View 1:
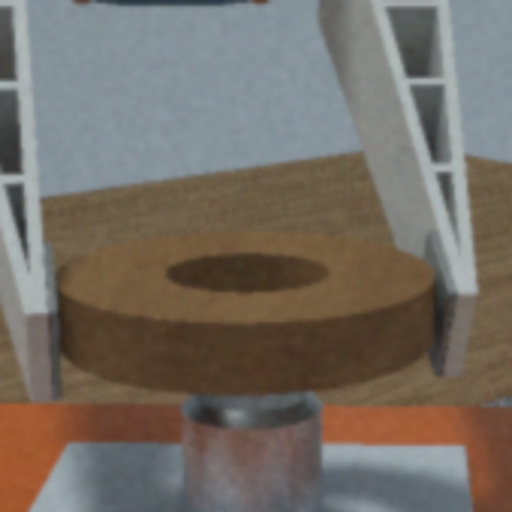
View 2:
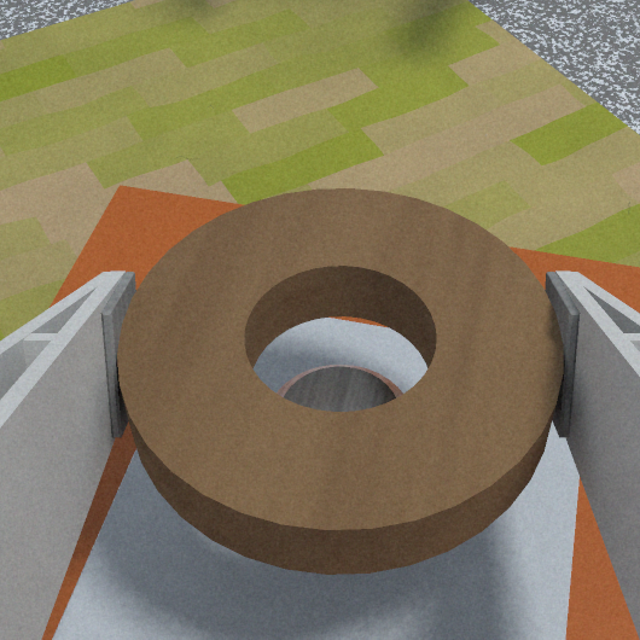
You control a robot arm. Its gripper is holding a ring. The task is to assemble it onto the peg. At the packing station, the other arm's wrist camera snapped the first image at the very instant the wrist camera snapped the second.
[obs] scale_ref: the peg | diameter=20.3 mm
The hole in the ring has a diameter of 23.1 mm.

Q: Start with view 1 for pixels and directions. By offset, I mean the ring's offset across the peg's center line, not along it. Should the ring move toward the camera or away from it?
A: toward
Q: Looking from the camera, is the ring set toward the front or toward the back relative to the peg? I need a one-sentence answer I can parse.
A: It is set toward the back.
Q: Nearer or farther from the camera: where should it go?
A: nearer
